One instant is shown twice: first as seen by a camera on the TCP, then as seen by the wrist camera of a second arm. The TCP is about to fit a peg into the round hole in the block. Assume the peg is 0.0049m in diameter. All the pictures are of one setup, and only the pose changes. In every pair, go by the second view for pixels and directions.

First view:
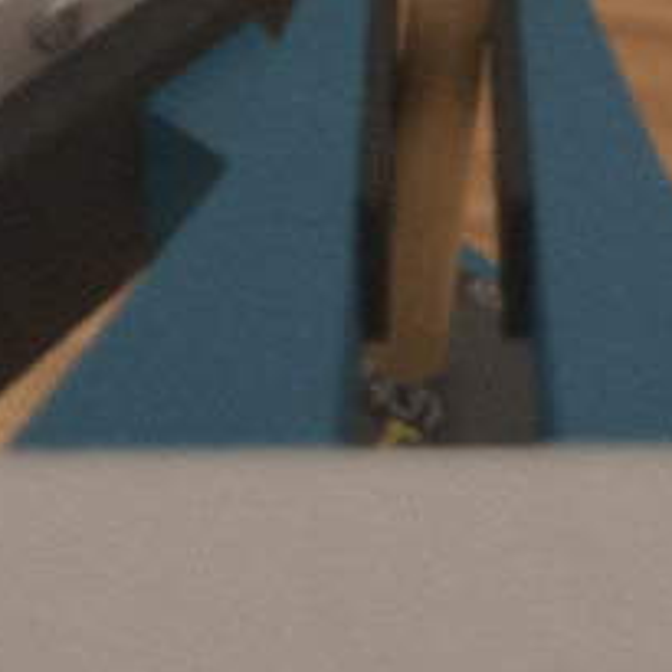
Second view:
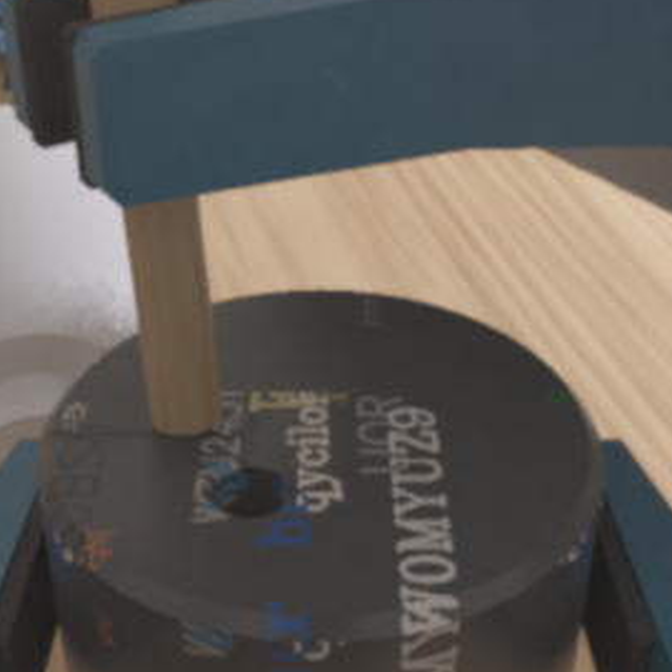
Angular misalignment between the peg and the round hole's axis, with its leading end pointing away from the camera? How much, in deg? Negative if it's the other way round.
-5

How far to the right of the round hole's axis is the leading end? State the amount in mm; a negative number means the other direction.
-3.8

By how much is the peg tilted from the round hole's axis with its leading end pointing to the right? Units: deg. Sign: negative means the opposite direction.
3
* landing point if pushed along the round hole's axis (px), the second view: (188, 426)
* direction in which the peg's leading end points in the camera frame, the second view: [0.06, 0.89, 0.45]

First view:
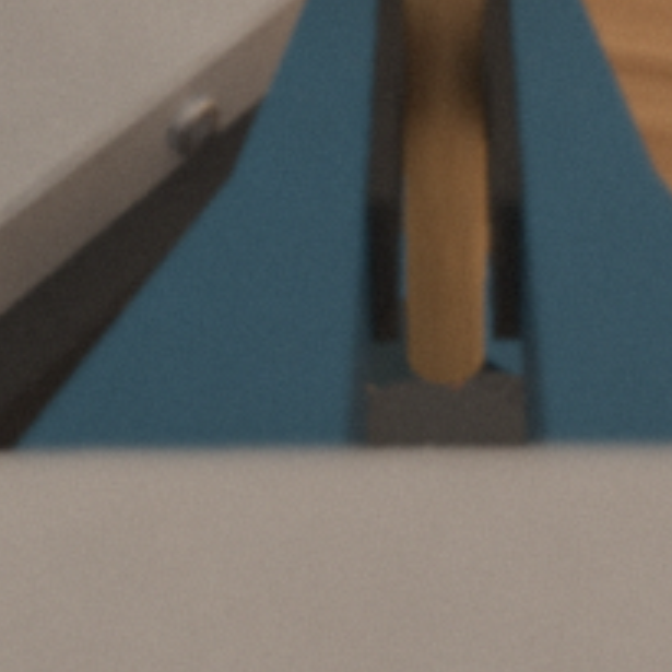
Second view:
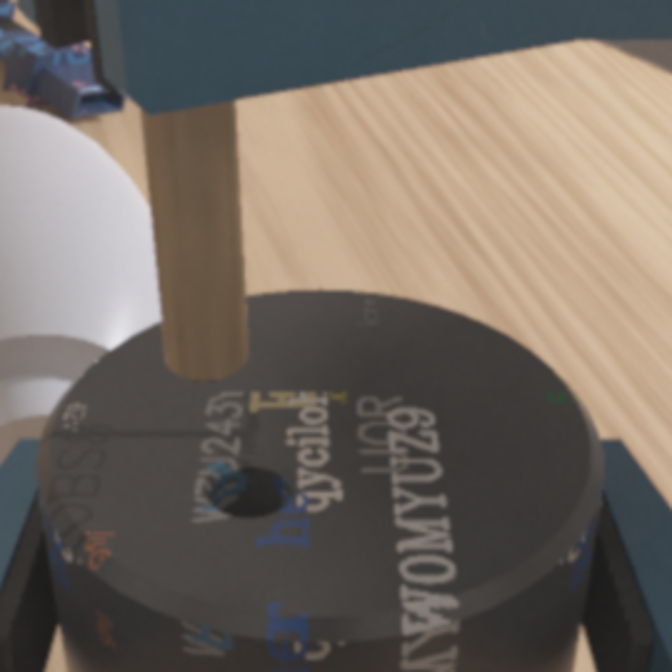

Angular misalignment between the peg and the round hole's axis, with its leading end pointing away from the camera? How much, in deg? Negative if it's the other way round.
4

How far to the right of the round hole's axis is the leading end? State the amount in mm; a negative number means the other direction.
-2.2

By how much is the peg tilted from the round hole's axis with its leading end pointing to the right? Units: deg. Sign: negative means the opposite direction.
1
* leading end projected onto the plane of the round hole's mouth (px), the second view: (215, 503)
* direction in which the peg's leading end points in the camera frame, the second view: [0.01, 0.82, 0.57]

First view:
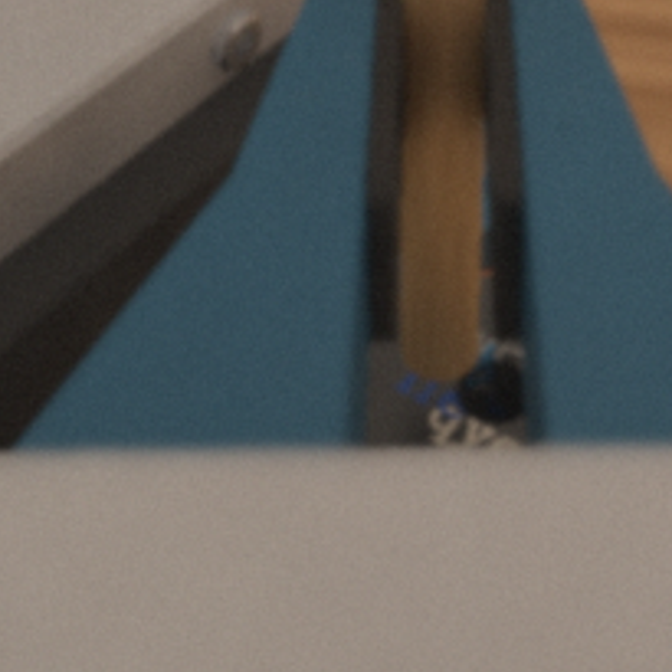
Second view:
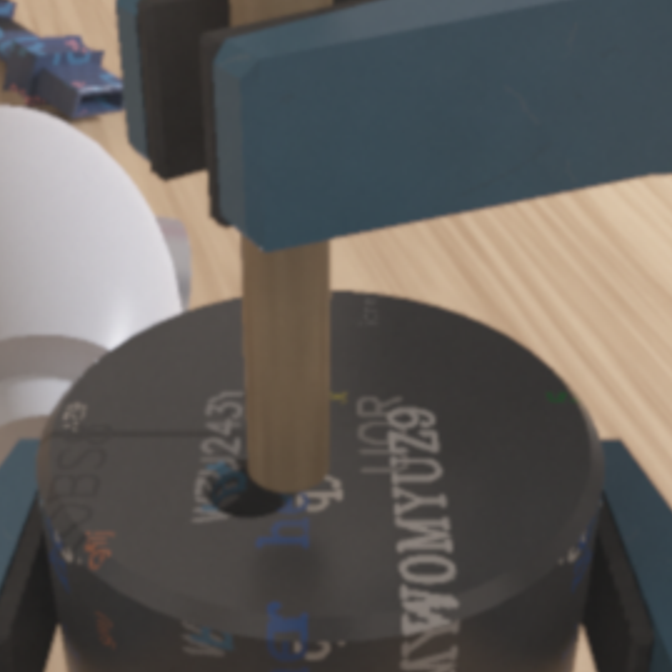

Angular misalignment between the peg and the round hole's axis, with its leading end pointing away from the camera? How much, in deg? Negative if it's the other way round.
0

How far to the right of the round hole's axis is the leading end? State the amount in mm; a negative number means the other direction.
2.4

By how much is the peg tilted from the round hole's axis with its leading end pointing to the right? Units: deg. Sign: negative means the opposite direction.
0
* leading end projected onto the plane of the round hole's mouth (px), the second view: (289, 515)
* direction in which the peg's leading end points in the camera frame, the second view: [0.00, 0.85, 0.52]

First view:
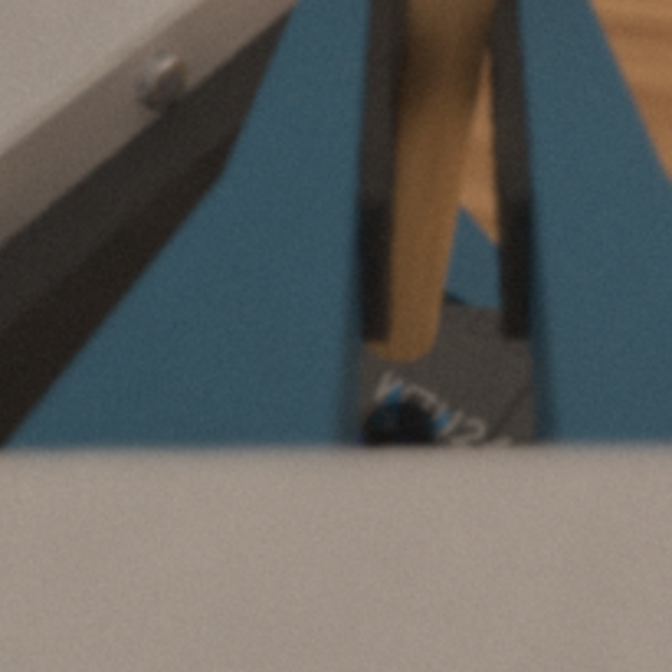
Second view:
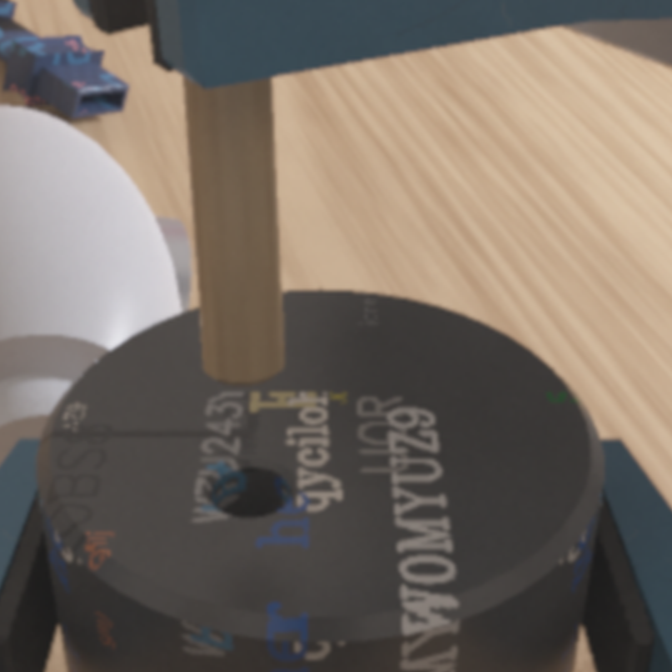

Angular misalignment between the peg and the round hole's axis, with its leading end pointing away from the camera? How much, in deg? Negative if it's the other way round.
-8

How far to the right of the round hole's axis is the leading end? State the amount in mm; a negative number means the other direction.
-0.1

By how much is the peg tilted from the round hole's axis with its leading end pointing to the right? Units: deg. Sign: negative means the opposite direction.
1
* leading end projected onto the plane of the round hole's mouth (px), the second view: (249, 487)
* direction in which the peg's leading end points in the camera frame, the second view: [0.03, 0.92, 0.40]
